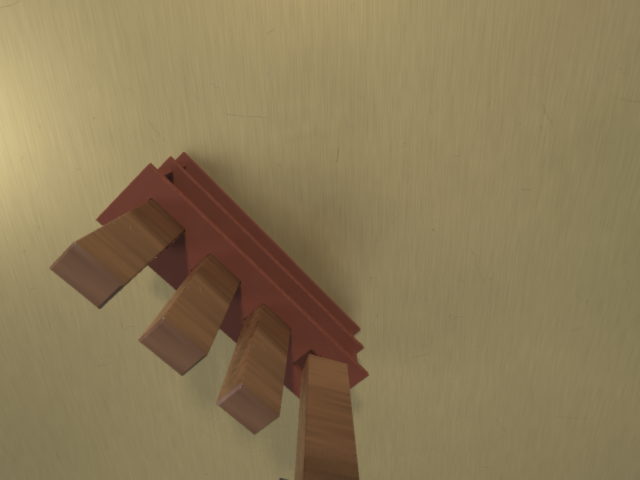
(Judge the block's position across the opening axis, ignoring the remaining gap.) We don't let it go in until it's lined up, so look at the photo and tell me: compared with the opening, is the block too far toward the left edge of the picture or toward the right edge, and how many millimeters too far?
Toward the right edge, 3.7 mm

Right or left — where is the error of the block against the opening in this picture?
Right

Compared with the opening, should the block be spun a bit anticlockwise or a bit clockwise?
clockwise

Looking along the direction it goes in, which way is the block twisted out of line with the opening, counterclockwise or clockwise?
It's twisted 30° counterclockwise out of line.

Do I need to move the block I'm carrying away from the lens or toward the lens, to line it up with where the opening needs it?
I need to move it away from the lens.
